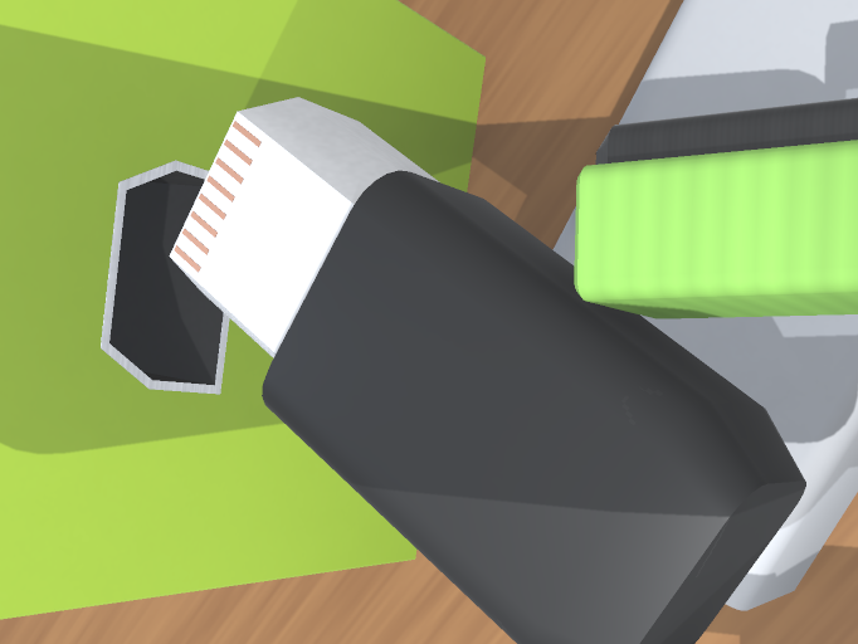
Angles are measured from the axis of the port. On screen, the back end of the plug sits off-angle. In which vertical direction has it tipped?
Down
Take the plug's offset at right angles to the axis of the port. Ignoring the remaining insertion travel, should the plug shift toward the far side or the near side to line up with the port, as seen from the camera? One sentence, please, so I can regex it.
It should shift toward the far side.
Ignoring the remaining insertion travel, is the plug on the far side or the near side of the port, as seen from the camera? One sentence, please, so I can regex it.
It is on the near side.
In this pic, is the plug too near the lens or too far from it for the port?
Too near
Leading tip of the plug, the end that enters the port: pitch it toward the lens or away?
Toward the lens
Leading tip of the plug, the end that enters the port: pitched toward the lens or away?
Away
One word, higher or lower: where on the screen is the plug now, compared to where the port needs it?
higher
